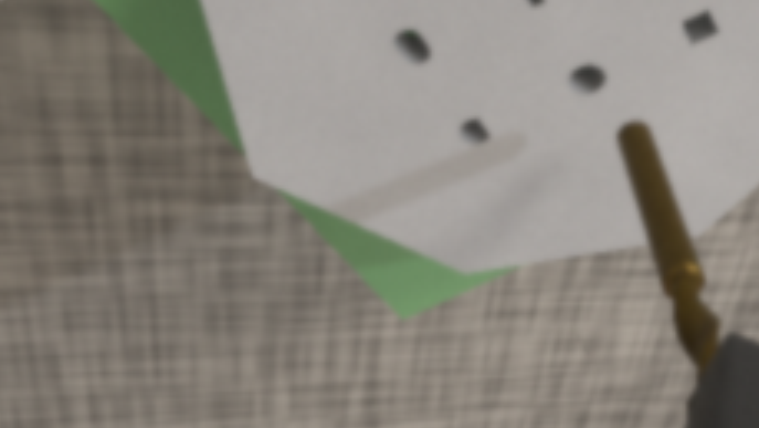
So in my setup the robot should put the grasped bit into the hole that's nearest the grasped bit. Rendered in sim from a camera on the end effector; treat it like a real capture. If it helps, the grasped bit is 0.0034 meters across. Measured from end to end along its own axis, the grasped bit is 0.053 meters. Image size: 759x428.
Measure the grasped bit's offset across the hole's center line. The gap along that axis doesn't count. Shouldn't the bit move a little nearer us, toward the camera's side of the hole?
Yes

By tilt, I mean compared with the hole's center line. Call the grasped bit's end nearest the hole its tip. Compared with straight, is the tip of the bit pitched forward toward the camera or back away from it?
The tip is pitched back away from the camera.

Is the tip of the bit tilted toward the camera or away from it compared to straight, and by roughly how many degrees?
Away from the camera, 13°

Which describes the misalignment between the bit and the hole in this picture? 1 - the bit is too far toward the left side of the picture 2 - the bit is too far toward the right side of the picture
2
